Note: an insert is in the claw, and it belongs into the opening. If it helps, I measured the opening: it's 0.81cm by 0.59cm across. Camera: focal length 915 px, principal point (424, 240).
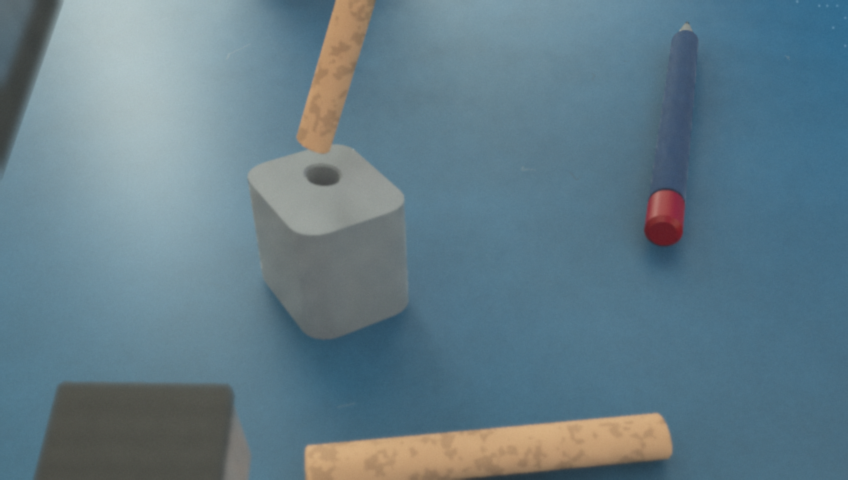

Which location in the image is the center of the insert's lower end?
(312, 145)
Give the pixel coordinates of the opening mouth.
(322, 174)
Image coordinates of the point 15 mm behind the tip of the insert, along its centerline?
(335, 68)
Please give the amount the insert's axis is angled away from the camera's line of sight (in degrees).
71
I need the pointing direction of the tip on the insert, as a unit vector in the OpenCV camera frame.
[-0.32, 0.87, 0.38]
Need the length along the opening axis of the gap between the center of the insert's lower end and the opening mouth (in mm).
5.9
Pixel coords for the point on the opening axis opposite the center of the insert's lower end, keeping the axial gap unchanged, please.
(319, 146)
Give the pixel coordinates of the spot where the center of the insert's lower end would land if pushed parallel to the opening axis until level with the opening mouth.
(315, 173)
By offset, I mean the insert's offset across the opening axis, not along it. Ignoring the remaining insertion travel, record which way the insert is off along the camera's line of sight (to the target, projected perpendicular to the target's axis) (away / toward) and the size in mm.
Away, 0.7 mm
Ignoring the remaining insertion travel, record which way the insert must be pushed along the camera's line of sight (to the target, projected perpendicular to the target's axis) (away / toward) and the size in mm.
Toward, 0.7 mm
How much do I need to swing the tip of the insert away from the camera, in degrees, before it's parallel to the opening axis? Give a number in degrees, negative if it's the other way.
8
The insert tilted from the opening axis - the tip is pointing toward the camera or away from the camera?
toward
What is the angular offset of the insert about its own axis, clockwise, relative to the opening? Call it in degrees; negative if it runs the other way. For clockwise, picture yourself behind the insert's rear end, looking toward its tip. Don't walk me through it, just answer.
-5
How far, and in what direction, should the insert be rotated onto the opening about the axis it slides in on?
5 degrees clockwise
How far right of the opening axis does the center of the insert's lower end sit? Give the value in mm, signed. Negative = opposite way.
-1.3
